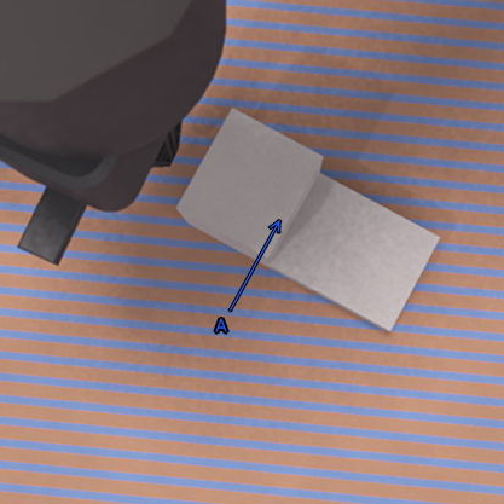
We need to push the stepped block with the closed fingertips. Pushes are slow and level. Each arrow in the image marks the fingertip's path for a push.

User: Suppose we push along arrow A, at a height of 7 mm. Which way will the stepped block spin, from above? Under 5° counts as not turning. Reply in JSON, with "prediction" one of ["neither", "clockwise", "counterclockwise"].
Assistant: {"prediction": "neither"}

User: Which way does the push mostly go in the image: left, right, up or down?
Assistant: up

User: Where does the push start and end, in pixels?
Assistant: From (230, 310) to (279, 221)
